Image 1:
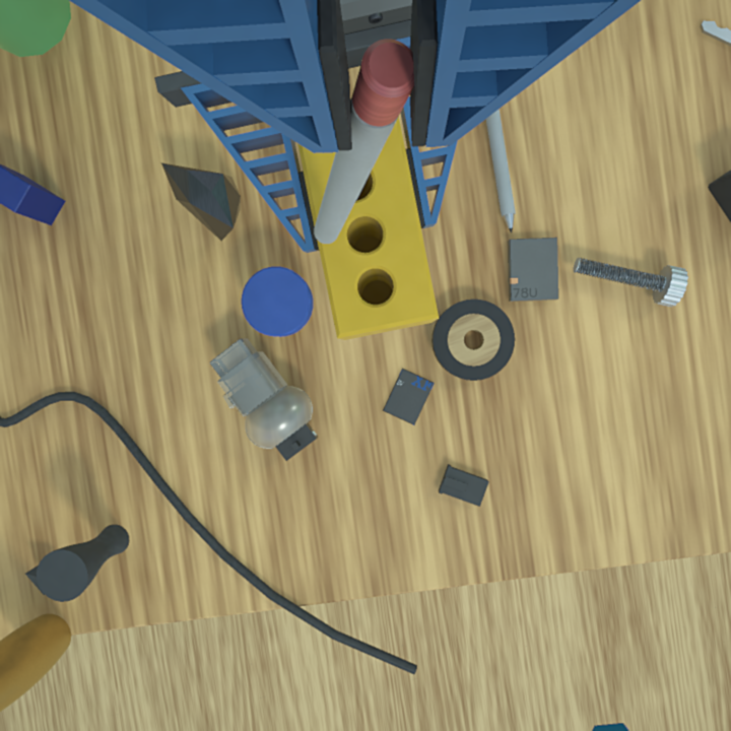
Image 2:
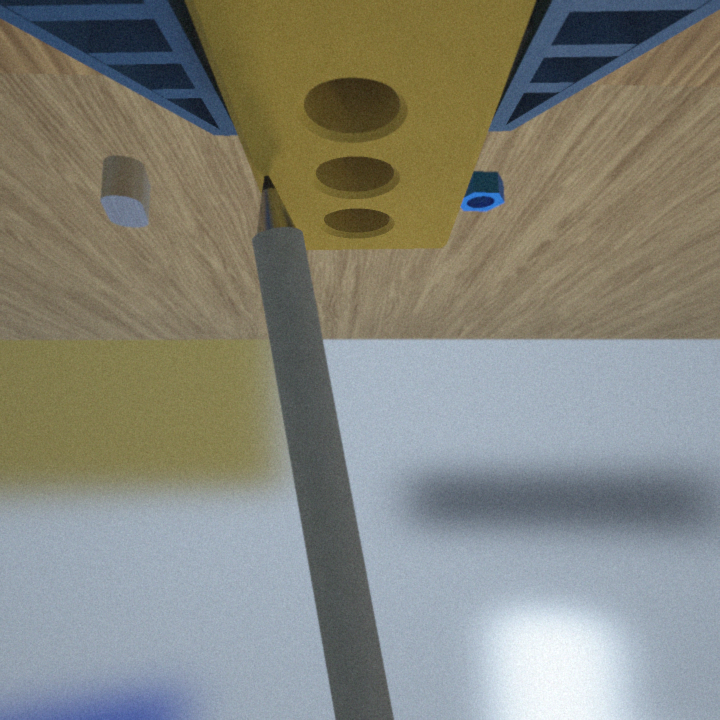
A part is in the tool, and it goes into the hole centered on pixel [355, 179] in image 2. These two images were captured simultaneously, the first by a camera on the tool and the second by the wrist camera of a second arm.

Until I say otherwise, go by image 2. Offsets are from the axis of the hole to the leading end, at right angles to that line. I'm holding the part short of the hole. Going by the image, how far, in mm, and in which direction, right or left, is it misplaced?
15.2 mm, left
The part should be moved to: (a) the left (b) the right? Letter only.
b
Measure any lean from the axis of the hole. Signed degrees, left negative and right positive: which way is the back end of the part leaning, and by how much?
+10°
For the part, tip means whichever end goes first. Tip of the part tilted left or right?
Left
